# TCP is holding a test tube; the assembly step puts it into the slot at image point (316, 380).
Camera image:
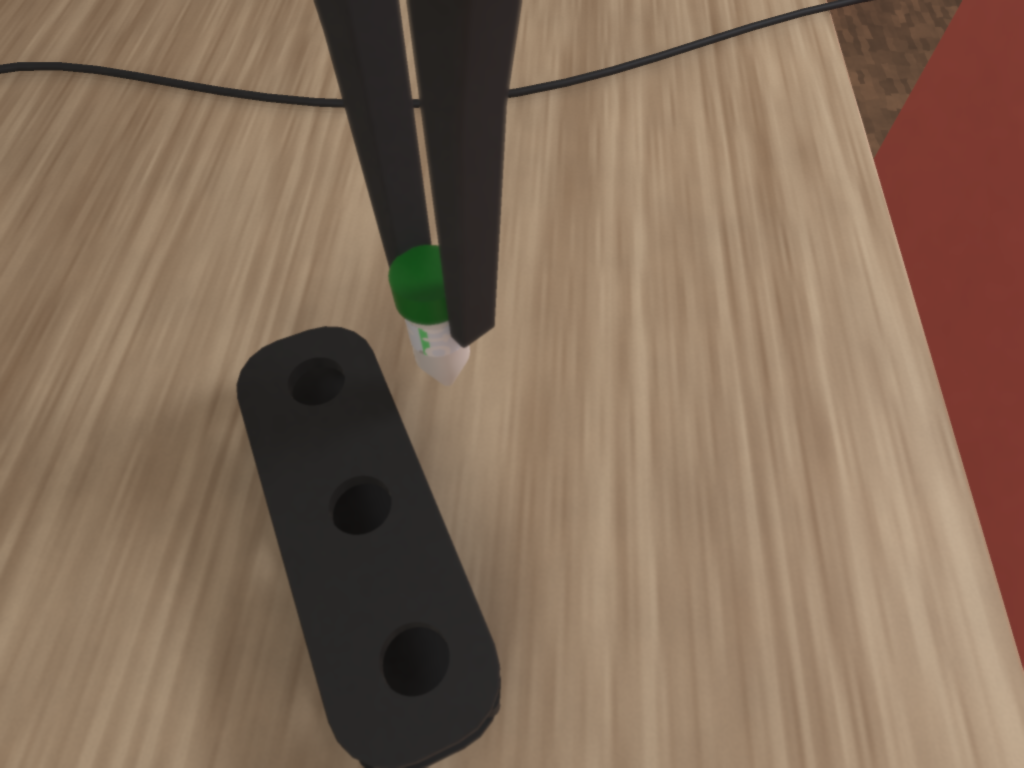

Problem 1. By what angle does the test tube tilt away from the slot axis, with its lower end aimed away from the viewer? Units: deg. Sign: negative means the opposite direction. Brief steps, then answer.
If it were straight, the test tube would be seen about 32° from end-on
It's seen about 35° from end-on
Its top leans 35 - 32 = 3° away from the viewer, so its lower end points toward the viewer
Answer: -3
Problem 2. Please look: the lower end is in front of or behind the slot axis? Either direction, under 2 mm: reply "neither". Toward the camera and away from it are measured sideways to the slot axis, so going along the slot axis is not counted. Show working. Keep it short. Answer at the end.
Lower end at [447, 380], slot at [316, 380]
Gap along the axis ≈ 4.5 mm
Pushed straight in, it lands at [448, 389]
Its miss has a component of 45.4 px toward the viewer
Scale that way ≈ 3.15 px/mm
Offset = 45.4 / 3.15 = 14.4 mm
Answer: In front
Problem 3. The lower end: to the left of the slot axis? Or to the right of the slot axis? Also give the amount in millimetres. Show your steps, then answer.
Lower end at [447, 380], slot at [316, 380]
Gap along the axis ≈ 4.5 mm
Pushed straight in, it lands at [448, 389]
Its miss has a component of 124.6 px to the right
Scale that way ≈ 3.8 px/mm
Offset = 124.6 / 3.8 = 32.8 mm
Answer: Right, 32.8 mm
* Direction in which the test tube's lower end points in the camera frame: [0.03, 0.55, 0.83]
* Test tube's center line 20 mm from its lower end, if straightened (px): [441, 336]
